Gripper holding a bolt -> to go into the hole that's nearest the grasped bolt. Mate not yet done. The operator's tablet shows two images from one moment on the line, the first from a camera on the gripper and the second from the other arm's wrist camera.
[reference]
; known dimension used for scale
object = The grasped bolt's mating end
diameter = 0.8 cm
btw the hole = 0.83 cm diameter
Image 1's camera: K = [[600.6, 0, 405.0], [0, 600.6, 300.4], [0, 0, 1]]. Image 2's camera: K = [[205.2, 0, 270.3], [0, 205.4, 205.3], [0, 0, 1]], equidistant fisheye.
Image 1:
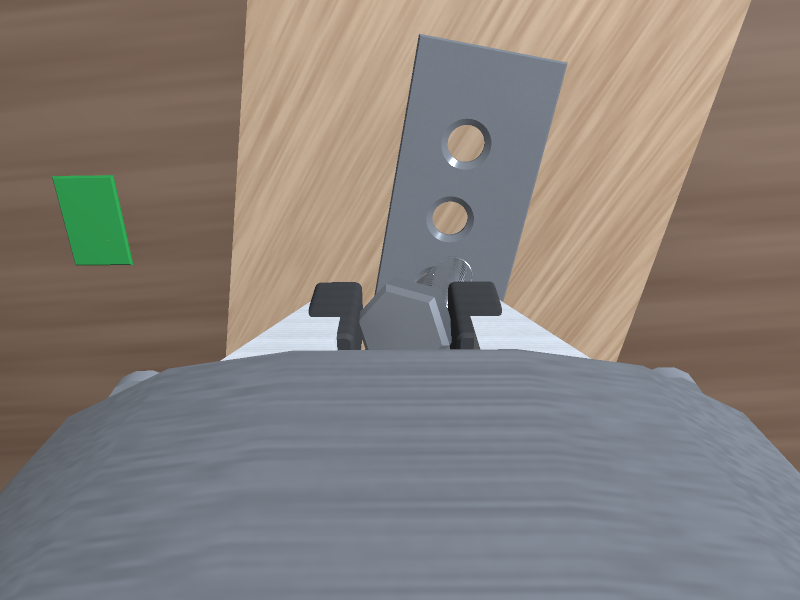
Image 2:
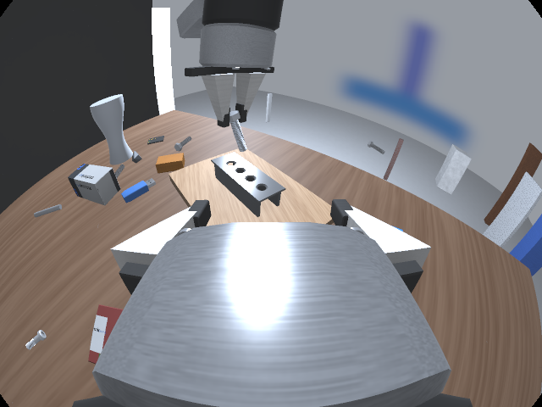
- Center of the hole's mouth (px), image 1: (450, 219)
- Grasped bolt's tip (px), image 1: (454, 275)
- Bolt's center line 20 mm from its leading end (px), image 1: (430, 299)
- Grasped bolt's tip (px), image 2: (243, 149)
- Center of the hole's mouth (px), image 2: (240, 170)
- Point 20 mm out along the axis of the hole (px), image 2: (240, 153)
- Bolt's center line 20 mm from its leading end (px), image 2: (237, 131)
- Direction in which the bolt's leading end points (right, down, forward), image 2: [0.19, 0.66, 0.72]
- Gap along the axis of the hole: 25.2 mm
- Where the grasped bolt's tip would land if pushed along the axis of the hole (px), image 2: (243, 171)
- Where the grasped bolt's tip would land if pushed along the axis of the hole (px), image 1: (451, 236)
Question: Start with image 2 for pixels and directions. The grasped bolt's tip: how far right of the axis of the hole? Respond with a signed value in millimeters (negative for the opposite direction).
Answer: +3.1
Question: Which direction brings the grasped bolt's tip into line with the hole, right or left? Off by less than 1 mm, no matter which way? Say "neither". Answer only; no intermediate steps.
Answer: Left
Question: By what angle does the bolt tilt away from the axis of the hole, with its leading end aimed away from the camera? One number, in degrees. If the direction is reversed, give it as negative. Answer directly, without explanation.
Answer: +3
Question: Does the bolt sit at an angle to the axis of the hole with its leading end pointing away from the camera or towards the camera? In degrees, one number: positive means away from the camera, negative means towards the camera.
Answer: +3
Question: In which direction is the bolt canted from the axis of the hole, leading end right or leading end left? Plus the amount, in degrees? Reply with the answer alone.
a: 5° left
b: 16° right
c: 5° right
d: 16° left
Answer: b
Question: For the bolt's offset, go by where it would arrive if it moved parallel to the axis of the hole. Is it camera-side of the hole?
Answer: Yes.
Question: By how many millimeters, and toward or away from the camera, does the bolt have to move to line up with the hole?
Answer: 2.7 mm away from the camera.
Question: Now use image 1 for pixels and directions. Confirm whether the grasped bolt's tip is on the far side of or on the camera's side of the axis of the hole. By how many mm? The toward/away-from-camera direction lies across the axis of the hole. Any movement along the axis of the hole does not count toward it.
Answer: 4.1 mm to the far side
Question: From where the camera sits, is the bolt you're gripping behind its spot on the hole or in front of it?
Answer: Behind
